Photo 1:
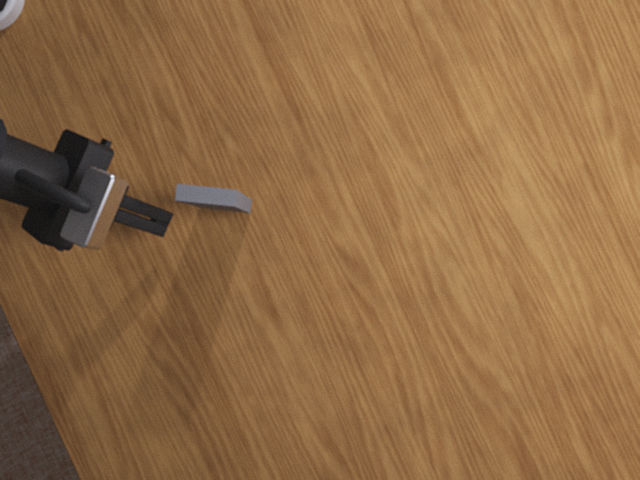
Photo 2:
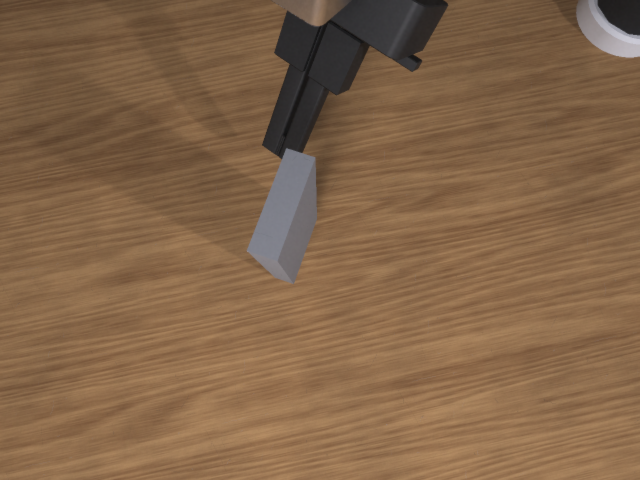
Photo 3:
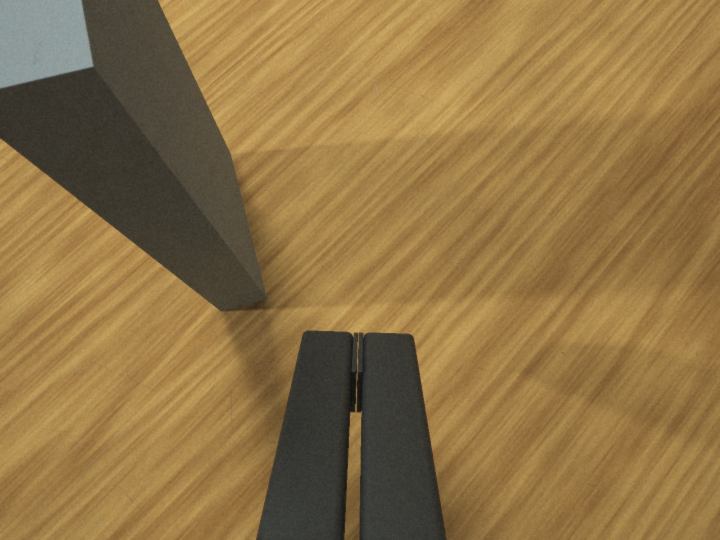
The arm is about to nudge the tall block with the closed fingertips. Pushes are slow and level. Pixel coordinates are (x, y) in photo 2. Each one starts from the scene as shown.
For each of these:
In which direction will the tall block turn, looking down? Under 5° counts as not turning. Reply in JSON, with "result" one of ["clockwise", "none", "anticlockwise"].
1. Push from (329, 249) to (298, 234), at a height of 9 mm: {"result": "anticlockwise"}
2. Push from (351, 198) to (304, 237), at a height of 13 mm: {"result": "anticlockwise"}
